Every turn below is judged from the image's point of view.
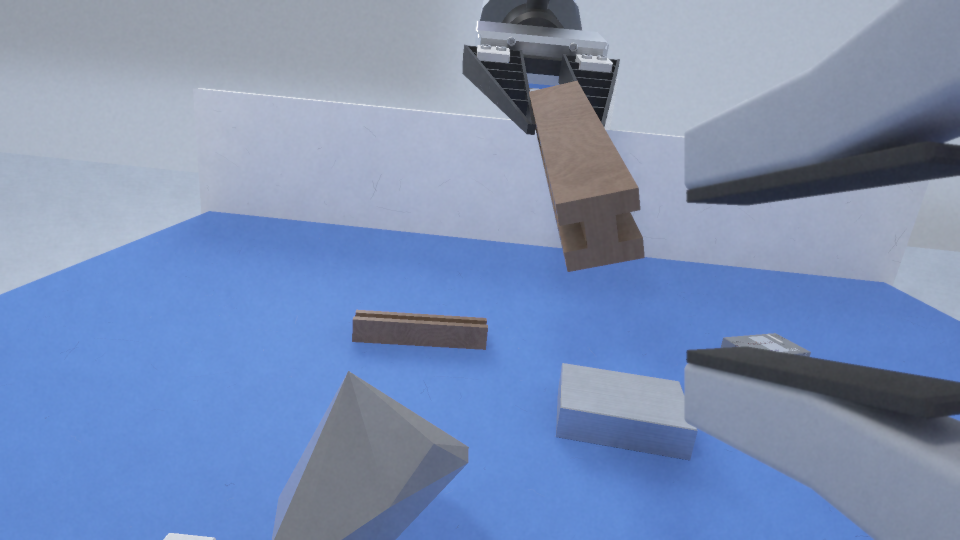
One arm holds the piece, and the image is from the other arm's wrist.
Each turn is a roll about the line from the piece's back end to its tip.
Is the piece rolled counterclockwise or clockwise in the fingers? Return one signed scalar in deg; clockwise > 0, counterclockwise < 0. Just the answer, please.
-18
